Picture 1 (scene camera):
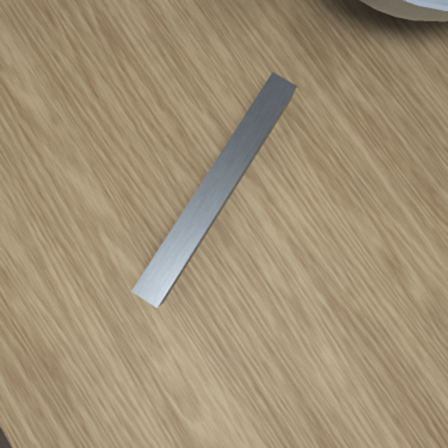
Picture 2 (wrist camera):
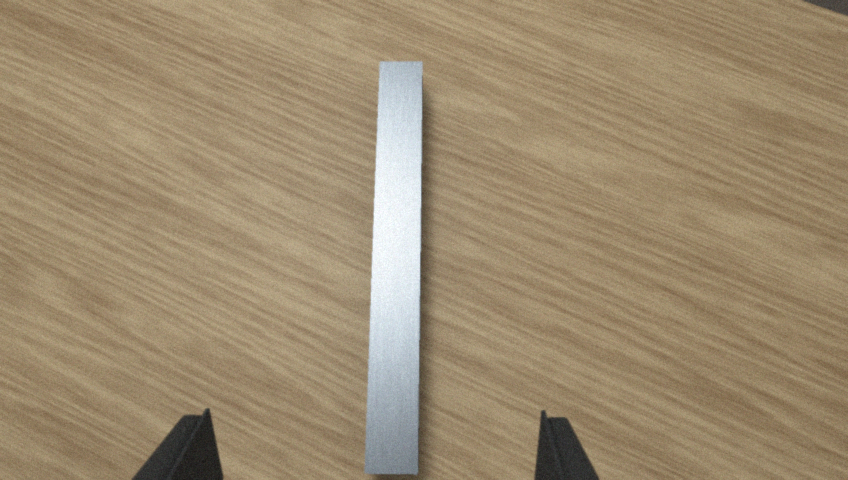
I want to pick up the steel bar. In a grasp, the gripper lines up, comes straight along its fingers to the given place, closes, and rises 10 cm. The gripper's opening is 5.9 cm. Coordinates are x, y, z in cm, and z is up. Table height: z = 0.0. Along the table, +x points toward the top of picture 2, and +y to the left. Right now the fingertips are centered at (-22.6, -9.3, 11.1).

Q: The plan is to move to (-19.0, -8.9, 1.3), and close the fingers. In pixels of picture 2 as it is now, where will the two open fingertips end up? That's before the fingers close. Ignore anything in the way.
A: (315, 322) and (472, 322)

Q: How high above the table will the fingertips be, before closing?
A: 1.3 cm

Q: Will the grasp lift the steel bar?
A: Yes.

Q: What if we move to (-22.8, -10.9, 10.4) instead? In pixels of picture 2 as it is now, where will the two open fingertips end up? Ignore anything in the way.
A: (311, 451) and (615, 453)

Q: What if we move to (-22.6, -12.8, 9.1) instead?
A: (411, 437) and (681, 439)

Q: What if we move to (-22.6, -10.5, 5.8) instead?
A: (335, 429) and (548, 431)

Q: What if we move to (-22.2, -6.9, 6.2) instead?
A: (199, 414) and (415, 415)
